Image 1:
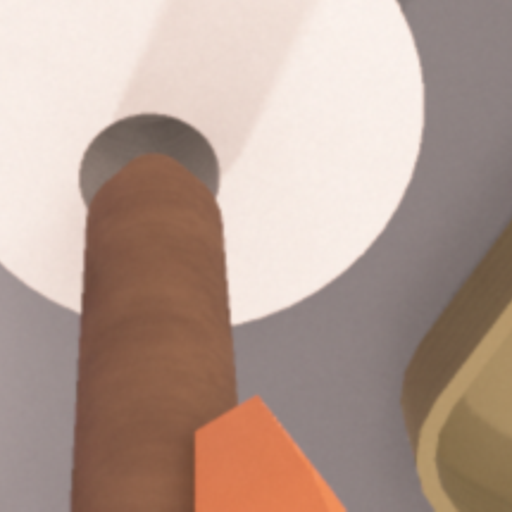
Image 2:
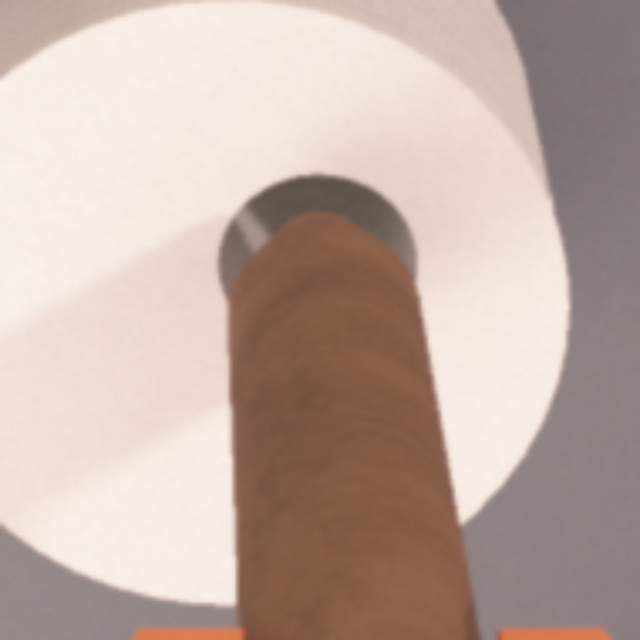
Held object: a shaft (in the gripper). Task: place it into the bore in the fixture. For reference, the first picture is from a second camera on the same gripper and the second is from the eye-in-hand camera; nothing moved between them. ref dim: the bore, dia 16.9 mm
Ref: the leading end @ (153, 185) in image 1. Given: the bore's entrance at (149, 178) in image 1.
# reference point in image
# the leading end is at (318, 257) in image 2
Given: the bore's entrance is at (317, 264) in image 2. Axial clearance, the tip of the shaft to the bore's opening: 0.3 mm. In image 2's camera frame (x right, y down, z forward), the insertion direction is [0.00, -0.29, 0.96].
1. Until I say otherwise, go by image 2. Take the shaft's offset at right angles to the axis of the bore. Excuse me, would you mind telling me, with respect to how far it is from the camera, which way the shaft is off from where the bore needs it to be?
Too near the camera
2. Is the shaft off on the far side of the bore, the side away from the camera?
No
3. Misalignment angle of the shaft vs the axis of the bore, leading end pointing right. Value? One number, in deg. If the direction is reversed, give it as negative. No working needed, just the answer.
-2
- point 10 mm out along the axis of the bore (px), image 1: (152, 219)
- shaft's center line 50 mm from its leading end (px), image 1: (157, 452)
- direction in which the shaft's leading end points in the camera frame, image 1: [0.03, -0.31, 0.95]
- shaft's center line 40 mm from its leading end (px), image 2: (347, 533)
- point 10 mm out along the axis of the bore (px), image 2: (319, 325)
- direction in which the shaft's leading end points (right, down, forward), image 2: [-0.03, -0.28, 0.96]
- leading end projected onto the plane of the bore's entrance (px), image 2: (318, 255)
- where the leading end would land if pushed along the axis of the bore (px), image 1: (153, 183)
